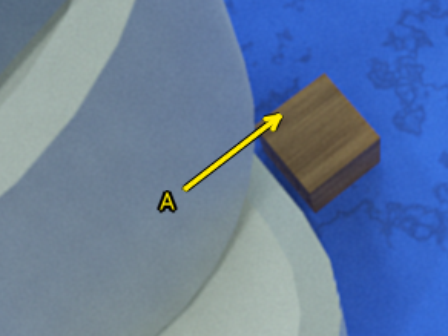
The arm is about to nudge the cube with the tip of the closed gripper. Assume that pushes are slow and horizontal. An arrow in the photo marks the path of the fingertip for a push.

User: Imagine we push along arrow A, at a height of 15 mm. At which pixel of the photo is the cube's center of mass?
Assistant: (319, 144)

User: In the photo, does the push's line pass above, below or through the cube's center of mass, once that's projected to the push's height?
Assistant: Above it

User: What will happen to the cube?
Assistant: It slides, and turns clockwise by about 30° (seen from above).
